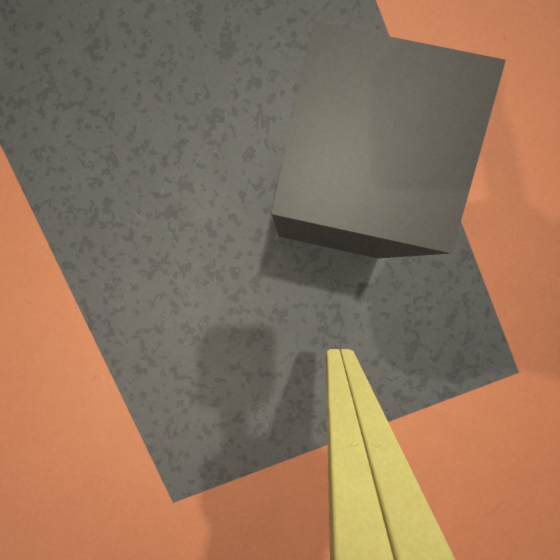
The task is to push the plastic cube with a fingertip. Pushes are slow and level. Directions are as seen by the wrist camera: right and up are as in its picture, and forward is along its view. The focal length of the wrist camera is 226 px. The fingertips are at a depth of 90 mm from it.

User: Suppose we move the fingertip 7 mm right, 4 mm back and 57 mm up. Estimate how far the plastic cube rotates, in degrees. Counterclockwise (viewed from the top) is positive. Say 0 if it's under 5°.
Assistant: 0

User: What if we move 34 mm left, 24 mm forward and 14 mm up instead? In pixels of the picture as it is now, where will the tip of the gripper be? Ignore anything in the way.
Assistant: (259, 310)

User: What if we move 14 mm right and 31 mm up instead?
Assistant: (373, 275)

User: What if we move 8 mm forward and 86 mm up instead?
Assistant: (333, 149)

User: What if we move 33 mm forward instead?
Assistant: (323, 333)

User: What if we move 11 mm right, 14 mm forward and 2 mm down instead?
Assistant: (353, 347)

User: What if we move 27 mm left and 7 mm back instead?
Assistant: (271, 359)

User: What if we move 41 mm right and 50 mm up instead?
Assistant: (442, 228)

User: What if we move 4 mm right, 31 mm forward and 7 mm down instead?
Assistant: (330, 347)
